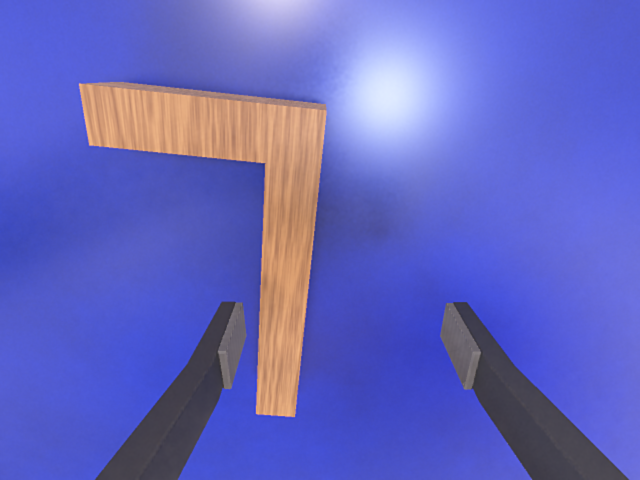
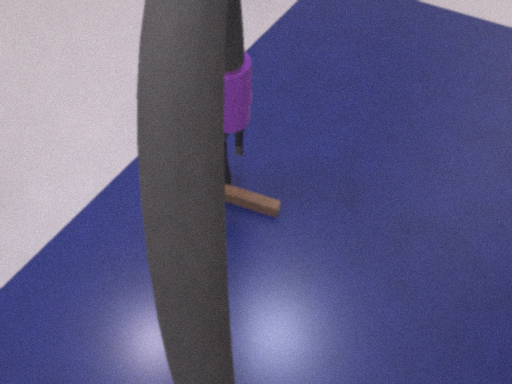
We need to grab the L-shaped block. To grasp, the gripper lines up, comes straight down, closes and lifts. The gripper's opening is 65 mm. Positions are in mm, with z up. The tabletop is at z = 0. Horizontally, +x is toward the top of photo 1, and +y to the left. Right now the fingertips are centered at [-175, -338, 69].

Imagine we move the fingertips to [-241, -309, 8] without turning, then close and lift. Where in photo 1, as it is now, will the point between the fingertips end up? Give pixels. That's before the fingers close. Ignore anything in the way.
[283, 347]

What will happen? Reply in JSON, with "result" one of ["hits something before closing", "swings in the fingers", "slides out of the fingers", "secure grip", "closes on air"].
{"result": "secure grip"}
